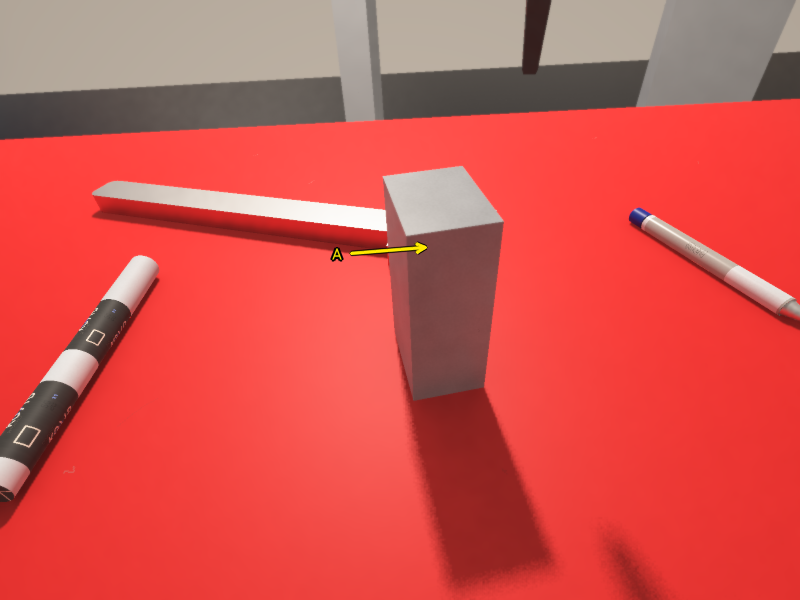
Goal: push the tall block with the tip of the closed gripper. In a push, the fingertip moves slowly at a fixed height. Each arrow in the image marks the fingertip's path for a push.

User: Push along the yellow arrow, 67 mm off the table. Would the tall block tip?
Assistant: Yes
